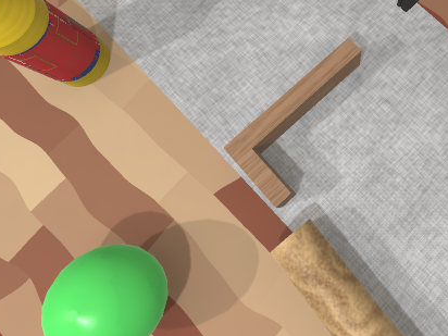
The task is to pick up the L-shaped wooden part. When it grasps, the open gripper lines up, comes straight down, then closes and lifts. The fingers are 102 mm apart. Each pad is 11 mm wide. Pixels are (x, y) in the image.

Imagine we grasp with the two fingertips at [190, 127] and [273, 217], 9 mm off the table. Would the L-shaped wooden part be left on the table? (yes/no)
yes
